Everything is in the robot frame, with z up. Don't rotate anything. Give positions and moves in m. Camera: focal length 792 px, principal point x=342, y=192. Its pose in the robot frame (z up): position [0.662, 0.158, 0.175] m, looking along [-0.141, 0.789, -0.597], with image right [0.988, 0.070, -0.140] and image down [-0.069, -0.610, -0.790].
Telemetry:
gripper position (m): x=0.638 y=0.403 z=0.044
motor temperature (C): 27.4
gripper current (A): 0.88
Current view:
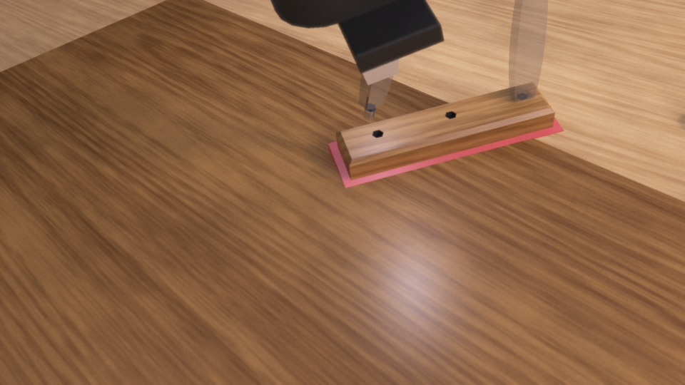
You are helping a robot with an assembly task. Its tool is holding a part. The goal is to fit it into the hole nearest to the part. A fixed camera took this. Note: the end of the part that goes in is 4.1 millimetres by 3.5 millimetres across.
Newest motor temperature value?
27.4 C

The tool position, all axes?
x=0.638 y=0.403 z=0.044

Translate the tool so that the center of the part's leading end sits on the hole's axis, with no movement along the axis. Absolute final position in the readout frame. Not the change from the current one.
x=0.641 y=0.404 z=0.044
